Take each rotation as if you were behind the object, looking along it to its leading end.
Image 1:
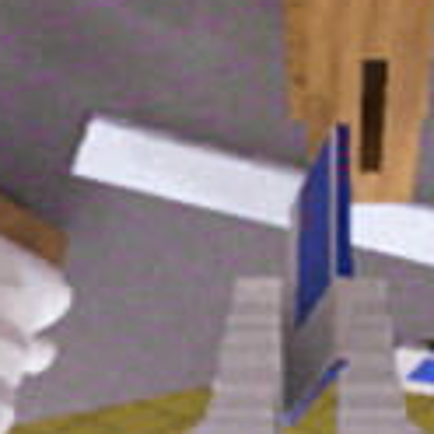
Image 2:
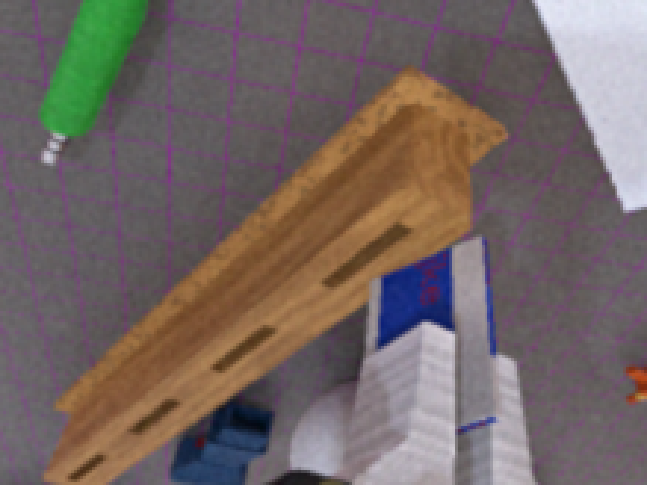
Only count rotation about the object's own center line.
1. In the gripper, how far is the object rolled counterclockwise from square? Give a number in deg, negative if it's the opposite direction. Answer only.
-18

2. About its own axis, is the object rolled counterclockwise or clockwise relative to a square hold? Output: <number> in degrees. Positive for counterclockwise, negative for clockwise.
-18
